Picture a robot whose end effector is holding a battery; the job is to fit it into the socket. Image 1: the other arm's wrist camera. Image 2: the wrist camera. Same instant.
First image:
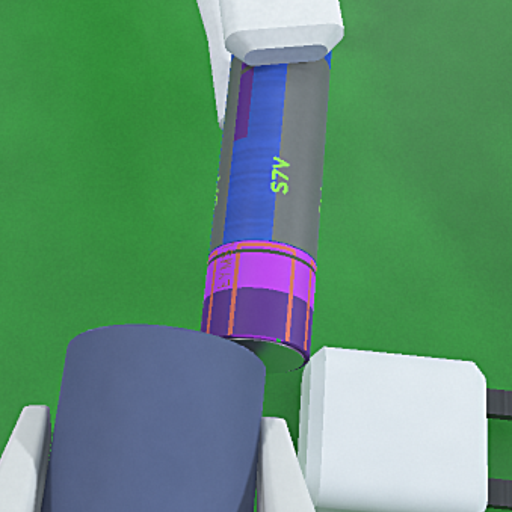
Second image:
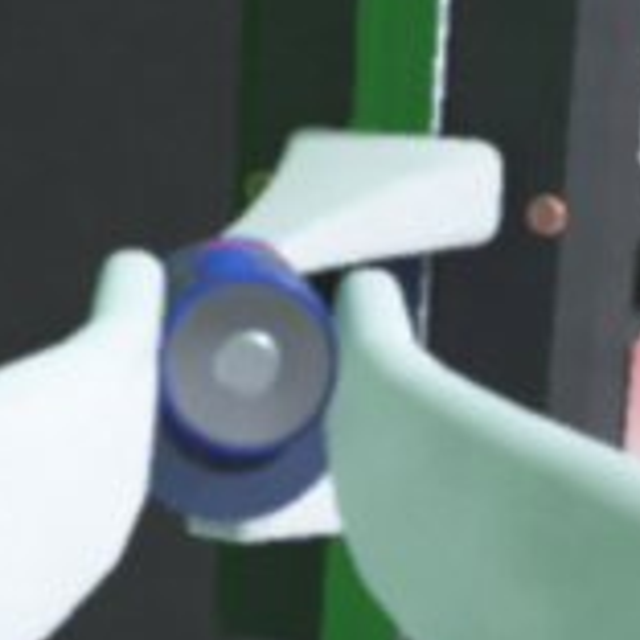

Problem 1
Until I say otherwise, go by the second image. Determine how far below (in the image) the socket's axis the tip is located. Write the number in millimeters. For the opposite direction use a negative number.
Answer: -10.9
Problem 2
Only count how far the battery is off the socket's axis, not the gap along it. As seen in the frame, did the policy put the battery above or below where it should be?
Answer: Above
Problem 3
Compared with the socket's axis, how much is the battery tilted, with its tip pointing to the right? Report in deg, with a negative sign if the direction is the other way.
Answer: 0
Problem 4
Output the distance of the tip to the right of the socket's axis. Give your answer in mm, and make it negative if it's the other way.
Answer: 0.6
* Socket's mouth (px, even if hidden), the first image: [166, 359]
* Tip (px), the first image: [253, 357]
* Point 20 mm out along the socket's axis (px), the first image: [184, 219]
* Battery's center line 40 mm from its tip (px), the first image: [277, 91]
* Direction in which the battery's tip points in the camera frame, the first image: [-0.11, 0.94, -0.33]
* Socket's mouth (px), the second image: [229, 406]
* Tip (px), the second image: [235, 304]
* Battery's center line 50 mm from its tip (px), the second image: [247, 364]
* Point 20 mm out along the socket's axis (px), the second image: [233, 437]
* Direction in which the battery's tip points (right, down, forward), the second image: [-0.04, -0.11, 0.99]
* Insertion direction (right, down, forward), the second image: [-0.04, -0.11, 0.99]
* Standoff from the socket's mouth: 1.6 mm
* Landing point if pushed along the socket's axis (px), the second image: [235, 302]
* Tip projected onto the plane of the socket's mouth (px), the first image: [252, 369]
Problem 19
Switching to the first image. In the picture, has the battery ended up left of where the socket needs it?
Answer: No
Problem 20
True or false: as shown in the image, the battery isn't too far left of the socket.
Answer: True
